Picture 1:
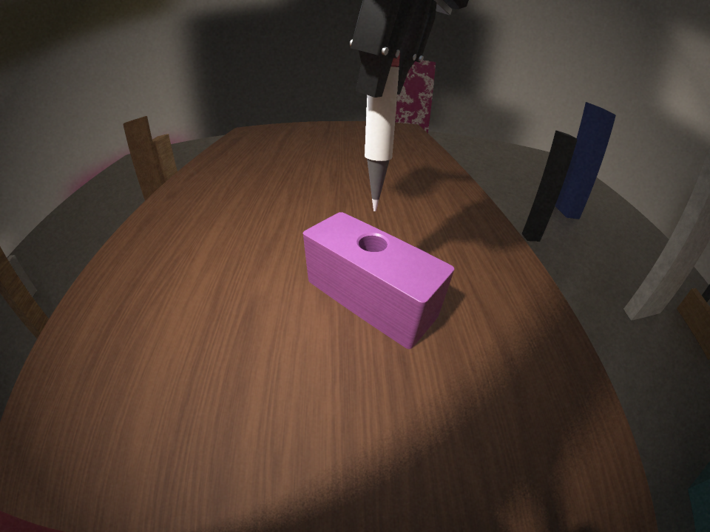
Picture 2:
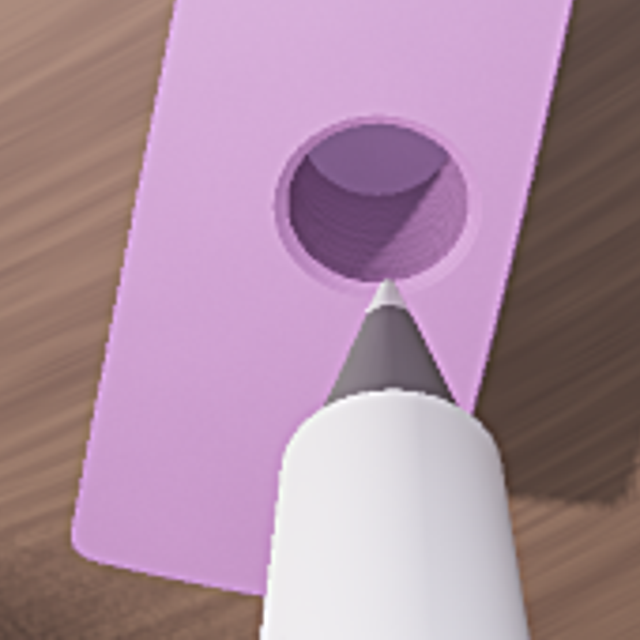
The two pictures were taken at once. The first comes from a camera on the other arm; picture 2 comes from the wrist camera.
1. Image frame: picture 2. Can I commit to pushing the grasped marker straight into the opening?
Yes. It's lined up and straight, so slide it straight in.
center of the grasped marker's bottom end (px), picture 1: (374, 210)
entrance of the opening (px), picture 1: (373, 242)
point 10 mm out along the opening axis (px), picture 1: (373, 231)
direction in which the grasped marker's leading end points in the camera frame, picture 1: [-0.03, 0.75, 0.66]
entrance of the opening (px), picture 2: (378, 209)
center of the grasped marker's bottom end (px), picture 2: (388, 287)
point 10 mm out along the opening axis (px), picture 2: (378, 237)
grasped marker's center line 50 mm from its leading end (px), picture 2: (392, 518)
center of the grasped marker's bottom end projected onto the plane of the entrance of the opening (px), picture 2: (386, 202)
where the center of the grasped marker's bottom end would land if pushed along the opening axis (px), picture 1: (372, 240)
